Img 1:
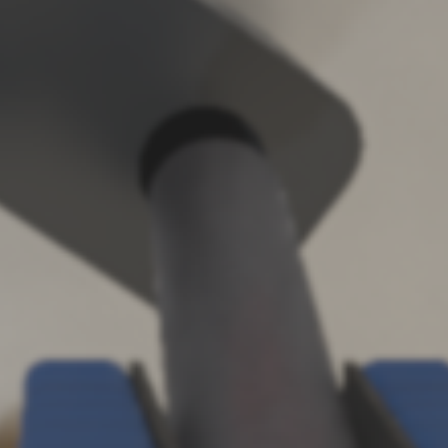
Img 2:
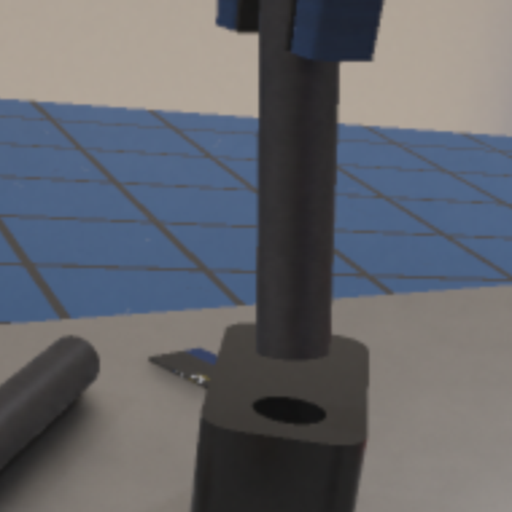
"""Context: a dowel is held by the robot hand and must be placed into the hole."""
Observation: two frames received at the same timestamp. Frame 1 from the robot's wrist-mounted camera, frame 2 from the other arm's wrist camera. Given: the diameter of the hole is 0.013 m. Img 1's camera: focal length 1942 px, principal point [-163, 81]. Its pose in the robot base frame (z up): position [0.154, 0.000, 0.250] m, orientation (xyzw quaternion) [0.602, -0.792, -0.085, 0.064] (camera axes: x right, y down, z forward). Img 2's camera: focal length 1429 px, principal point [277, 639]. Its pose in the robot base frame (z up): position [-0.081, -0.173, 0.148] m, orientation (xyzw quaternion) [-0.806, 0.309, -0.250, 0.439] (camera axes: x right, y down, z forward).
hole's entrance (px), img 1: [202, 168]
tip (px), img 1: [216, 203]
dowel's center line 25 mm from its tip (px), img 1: [234, 301]
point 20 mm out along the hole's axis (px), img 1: [243, 224]
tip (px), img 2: [292, 351]
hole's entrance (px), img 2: [289, 410]
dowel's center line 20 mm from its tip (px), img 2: [295, 229]
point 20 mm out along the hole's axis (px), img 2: [305, 296]
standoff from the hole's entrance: 10.5 mm
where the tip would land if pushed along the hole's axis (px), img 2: [284, 409]
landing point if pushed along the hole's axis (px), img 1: [196, 174]
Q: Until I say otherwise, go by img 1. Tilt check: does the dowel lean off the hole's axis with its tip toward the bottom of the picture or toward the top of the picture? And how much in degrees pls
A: 3.2° up
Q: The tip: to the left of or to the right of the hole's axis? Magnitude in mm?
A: 0.5 mm left
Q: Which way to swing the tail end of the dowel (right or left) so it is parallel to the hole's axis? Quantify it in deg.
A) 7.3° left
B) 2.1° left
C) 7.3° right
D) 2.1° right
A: C
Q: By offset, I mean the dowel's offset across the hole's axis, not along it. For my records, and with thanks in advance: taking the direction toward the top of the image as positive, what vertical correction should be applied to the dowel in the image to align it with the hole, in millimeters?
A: +0.7 mm
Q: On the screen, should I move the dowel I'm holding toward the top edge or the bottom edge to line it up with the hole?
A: top
